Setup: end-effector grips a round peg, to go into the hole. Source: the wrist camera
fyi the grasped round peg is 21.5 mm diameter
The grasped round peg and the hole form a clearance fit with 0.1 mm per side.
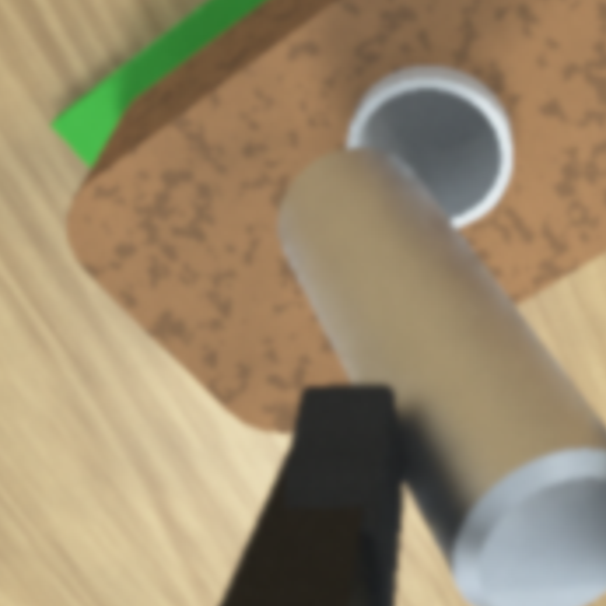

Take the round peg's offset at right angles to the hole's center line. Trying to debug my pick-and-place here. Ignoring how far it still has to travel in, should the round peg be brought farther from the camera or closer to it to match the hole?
Closer
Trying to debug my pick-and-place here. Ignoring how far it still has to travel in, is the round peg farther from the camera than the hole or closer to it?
Farther
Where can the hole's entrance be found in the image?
(429, 157)
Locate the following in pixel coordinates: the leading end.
(349, 212)
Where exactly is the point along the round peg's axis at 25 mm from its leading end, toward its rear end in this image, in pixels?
(403, 298)
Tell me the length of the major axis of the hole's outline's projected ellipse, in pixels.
146 px
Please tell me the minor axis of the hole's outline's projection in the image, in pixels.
133 px
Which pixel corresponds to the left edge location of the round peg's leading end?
(288, 212)
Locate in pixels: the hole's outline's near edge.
(440, 88)
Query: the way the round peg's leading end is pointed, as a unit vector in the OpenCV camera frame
[-0.37, -0.54, 0.76]
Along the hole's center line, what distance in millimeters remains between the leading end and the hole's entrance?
13.7 mm
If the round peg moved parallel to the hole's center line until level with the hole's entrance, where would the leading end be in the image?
(358, 170)
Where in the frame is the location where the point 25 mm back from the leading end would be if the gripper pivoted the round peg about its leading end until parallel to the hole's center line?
(331, 304)
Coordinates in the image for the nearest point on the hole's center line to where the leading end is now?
(425, 198)
